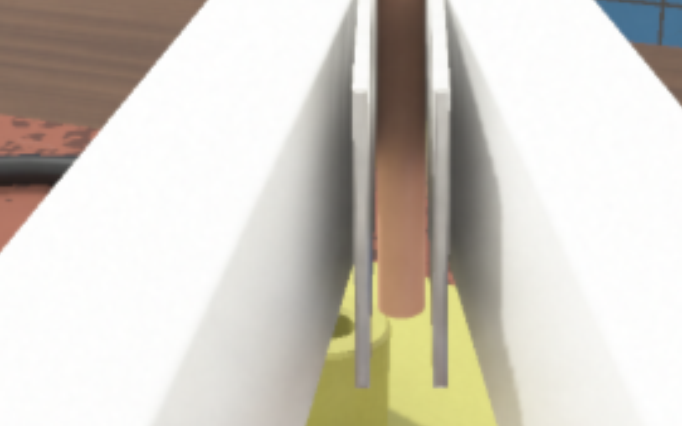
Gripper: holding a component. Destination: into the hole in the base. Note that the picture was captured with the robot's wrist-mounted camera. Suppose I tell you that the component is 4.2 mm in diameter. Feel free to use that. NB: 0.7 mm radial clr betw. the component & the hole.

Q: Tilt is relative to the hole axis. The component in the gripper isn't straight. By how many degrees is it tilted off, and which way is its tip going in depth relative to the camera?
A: 3.3°, tip away from the camera

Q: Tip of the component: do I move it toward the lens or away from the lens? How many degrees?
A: Toward the lens, 3.3°

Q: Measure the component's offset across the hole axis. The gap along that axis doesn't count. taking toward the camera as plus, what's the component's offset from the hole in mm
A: +4 mm

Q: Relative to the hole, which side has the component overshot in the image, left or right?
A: Right

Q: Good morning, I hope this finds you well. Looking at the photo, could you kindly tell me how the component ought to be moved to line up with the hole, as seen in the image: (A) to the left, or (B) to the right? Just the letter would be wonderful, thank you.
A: A

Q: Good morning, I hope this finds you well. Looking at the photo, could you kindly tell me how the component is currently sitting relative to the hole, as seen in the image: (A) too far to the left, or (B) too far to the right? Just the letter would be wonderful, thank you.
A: B

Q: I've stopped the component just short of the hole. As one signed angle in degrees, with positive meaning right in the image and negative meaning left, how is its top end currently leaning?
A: -2.0°
